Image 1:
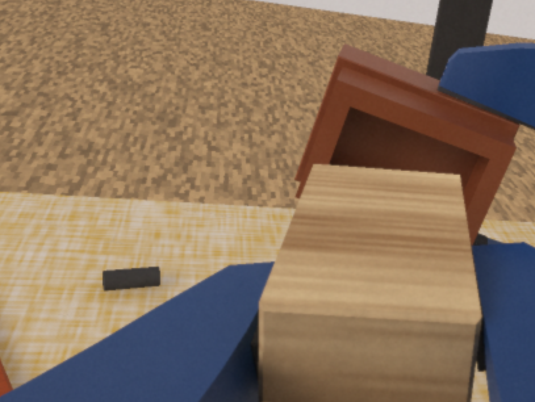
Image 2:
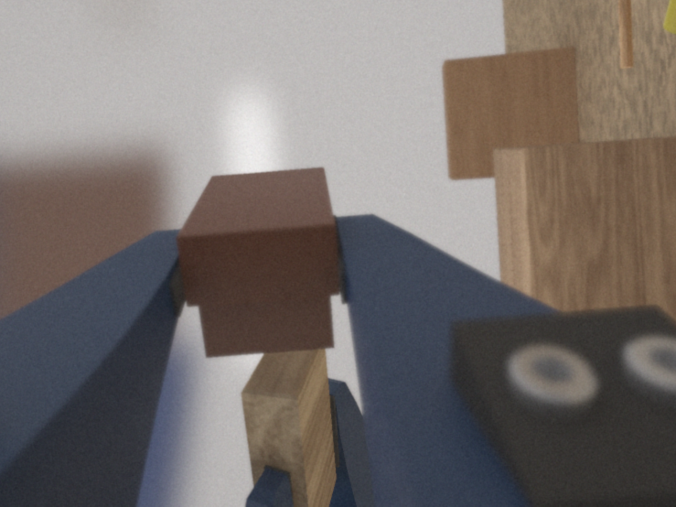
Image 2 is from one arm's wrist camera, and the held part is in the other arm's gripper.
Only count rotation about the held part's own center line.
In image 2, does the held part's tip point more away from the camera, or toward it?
Toward
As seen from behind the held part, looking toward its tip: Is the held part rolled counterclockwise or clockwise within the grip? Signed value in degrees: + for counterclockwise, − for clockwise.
-9
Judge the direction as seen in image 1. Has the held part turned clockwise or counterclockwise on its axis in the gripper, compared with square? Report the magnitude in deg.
9 degrees clockwise
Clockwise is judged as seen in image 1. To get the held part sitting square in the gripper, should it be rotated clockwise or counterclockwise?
Counterclockwise
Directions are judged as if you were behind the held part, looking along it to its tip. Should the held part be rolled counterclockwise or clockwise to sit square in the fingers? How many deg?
9 degrees counterclockwise
